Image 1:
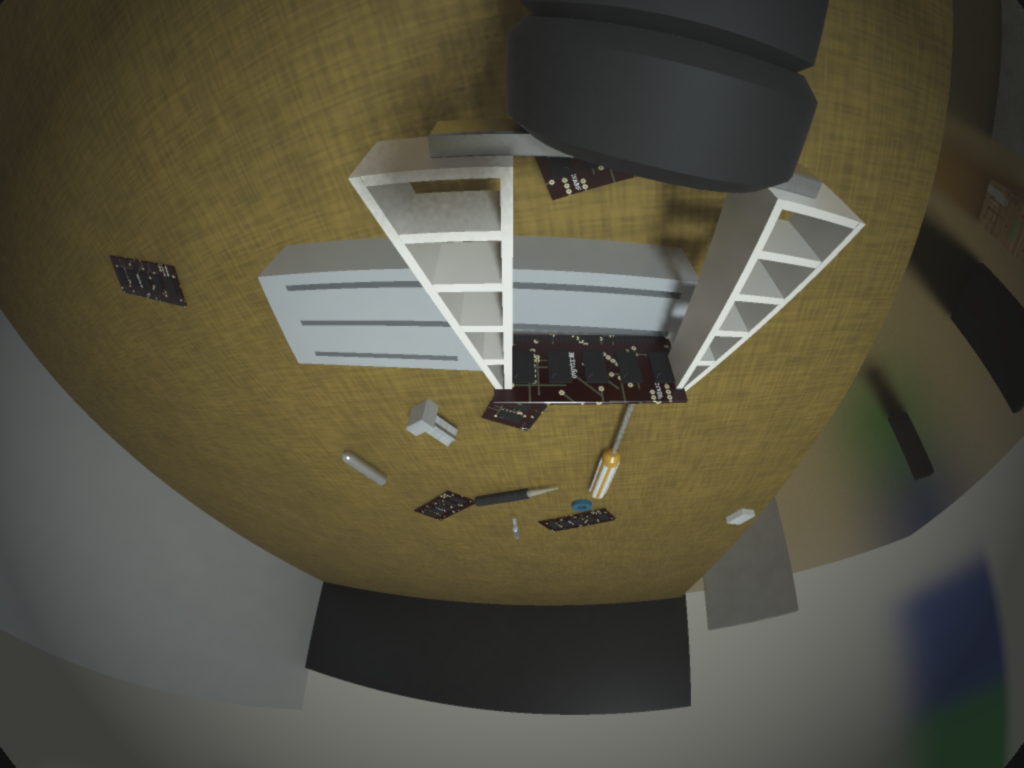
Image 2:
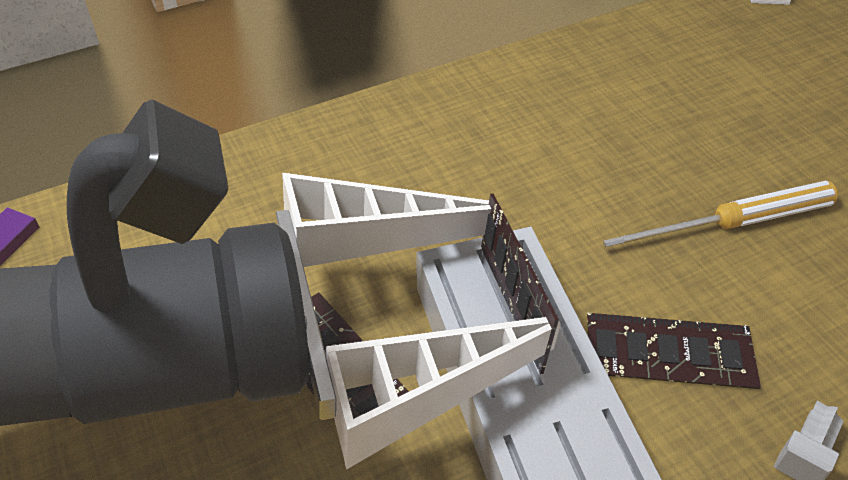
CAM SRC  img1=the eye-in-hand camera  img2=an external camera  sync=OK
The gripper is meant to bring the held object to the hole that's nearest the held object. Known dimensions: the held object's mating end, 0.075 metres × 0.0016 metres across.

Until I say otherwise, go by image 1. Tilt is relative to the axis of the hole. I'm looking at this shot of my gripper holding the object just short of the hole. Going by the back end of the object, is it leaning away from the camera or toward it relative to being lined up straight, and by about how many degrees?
Away from the camera, 6°
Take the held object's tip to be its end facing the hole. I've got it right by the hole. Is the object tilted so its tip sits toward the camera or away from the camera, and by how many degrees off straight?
Tip toward the camera, 6°
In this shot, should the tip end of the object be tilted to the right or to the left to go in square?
It should be tilted to the right.
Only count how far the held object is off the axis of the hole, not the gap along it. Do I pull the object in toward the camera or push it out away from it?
Pull it in toward the camera, 1.5 mm.
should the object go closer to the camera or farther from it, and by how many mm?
closer to the camera, 1.5 mm
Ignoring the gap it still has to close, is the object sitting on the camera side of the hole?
No
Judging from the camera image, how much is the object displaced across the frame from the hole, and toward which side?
0.7 mm toward the right
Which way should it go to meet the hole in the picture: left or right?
Left
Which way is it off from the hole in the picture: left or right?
Right
